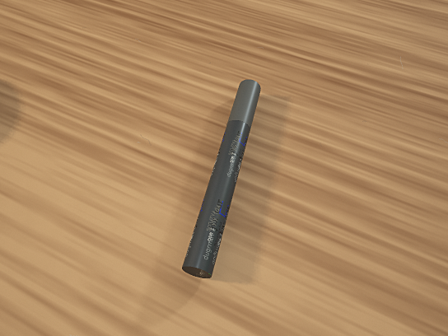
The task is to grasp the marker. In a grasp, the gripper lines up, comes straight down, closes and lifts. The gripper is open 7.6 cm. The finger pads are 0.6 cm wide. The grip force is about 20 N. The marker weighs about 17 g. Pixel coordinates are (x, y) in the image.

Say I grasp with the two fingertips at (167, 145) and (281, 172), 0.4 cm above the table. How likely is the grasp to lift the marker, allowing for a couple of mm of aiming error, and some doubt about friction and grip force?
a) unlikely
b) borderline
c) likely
c
